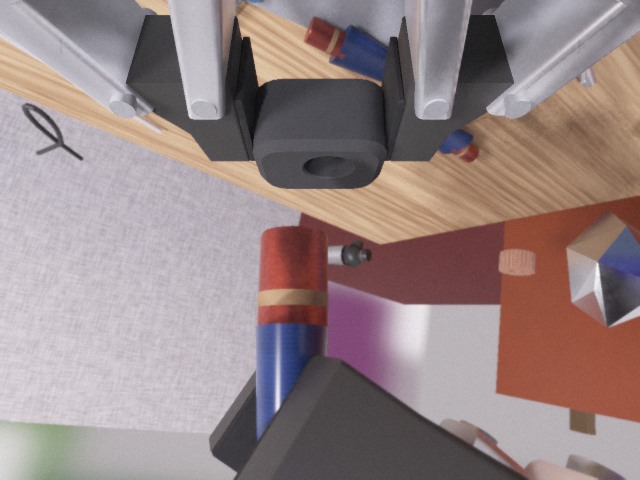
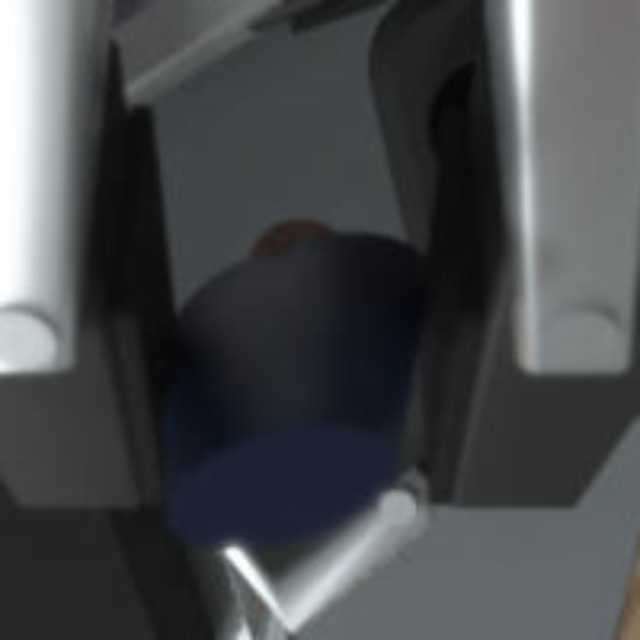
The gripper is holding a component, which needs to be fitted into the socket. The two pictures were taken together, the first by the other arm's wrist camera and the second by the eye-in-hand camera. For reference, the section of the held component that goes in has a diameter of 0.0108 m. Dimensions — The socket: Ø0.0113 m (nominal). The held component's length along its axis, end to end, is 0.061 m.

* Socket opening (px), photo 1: (328, 168)
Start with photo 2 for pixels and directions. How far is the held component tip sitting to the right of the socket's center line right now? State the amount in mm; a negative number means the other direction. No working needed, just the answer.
-18.7
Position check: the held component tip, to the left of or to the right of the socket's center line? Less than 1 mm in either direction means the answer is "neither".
Left
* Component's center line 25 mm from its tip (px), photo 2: (295, 337)
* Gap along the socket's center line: 21.9 mm
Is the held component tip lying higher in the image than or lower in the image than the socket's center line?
Lower
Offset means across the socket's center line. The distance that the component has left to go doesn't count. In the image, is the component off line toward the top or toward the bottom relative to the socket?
Toward the bottom
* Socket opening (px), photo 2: (484, 120)
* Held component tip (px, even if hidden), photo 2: (301, 280)
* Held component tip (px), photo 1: (294, 235)
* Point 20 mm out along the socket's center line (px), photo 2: (511, 133)
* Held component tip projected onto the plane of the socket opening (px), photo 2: (302, 246)
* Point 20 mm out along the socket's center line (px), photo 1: (328, 253)
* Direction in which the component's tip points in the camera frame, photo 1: [0.00, -0.96, 0.27]
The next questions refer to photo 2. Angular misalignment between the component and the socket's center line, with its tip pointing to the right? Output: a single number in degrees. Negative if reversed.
1
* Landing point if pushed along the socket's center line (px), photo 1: (296, 115)
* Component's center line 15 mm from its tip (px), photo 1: (292, 330)
